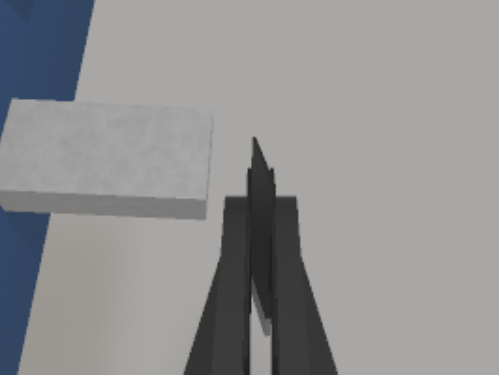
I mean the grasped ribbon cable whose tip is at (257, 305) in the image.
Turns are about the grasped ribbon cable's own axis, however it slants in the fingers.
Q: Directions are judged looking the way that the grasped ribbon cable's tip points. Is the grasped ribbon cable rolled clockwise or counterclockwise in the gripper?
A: Counterclockwise
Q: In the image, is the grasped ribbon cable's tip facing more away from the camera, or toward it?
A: Away
